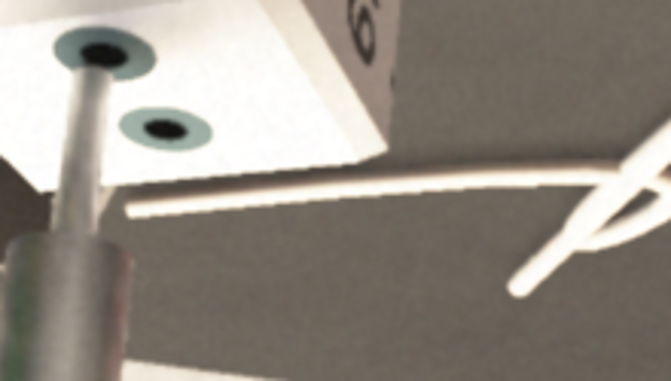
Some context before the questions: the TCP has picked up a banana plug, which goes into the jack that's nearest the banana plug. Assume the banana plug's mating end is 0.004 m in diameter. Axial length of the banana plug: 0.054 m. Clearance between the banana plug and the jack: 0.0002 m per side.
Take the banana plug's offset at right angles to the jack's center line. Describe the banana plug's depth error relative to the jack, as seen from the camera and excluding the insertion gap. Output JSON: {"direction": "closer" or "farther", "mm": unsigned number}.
{"direction": "farther", "mm": 2.6}
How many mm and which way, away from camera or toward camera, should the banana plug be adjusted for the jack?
2.6 mm toward the camera.
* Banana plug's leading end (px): (92, 72)
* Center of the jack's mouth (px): (104, 55)
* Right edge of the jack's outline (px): (129, 59)
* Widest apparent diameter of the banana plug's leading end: 31 px
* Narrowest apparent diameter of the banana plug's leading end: 15 px
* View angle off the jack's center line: 59°
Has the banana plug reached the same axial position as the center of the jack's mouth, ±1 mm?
Yes
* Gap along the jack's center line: 0.4 mm
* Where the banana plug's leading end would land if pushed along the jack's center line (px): (93, 68)
